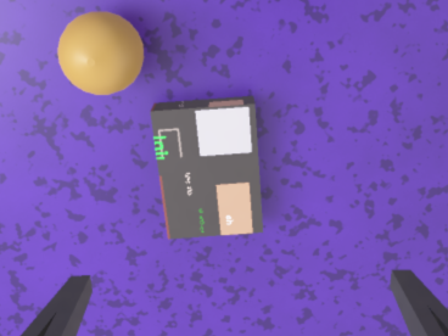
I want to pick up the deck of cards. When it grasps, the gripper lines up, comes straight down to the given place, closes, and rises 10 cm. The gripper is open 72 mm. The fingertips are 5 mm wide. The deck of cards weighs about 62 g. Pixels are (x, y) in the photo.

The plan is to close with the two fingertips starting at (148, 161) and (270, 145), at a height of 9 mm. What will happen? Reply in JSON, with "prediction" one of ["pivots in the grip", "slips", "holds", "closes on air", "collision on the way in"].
{"prediction": "holds"}
